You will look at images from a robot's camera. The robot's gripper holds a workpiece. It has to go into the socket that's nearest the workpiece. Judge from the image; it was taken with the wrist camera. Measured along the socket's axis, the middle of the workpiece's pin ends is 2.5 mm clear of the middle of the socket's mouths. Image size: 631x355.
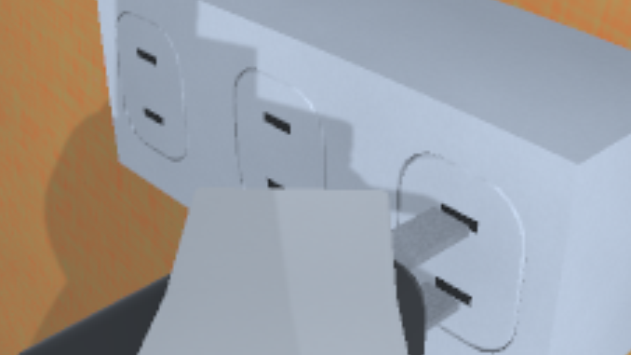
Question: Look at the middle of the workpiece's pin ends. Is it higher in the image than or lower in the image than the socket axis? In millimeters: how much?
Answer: Higher, 0.3 mm
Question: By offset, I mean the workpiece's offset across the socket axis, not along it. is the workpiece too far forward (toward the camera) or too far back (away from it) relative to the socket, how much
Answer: too far forward, 1.5 mm
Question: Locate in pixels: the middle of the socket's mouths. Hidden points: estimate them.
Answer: [456, 255]
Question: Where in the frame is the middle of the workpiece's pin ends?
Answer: [448, 258]
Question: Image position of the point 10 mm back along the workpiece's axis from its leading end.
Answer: [398, 288]
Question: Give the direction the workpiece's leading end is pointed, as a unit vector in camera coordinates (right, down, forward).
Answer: [0.69, -0.43, 0.58]
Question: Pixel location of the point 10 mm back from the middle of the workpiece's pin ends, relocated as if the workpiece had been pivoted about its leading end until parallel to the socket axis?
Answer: [398, 289]
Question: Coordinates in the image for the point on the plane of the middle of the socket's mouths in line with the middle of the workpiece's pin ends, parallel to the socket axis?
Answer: [460, 250]
